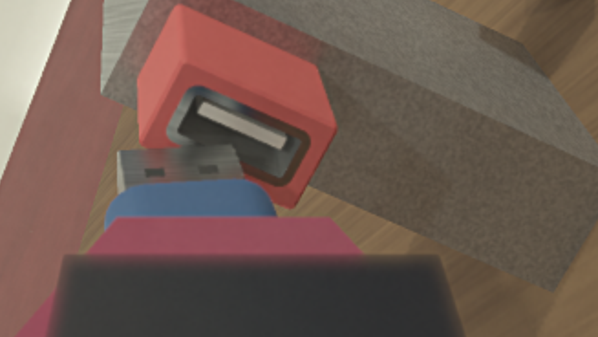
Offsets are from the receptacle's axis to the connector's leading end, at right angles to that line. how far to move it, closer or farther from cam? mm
closer, 2 mm

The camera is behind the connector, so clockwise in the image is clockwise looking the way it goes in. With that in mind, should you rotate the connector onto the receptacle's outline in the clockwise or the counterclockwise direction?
Rotate it in the clockwise direction.

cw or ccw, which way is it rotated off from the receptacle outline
ccw

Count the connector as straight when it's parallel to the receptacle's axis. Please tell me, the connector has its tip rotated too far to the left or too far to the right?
Too far to the left.

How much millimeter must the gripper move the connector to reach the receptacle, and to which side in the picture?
7 mm to the right
